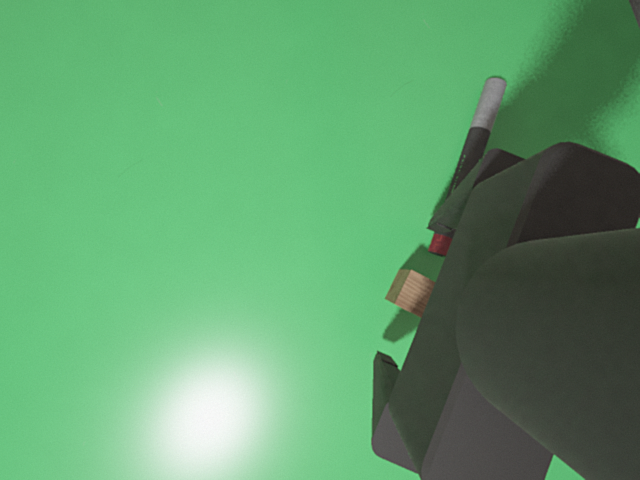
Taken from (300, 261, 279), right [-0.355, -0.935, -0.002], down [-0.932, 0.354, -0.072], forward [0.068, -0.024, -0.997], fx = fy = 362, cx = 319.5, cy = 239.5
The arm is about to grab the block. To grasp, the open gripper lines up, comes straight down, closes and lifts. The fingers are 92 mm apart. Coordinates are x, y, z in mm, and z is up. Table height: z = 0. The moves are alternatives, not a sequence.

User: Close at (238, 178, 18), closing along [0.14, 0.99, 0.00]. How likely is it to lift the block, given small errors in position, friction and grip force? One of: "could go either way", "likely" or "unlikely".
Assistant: unlikely

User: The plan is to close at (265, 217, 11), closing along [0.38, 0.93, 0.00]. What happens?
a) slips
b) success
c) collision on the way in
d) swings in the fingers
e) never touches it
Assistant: b

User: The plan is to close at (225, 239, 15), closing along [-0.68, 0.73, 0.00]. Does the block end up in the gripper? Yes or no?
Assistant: No

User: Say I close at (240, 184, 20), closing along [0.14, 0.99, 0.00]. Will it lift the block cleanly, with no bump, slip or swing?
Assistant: No.

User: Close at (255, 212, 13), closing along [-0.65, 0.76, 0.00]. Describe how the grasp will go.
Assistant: A finger hits the marker on the way in.
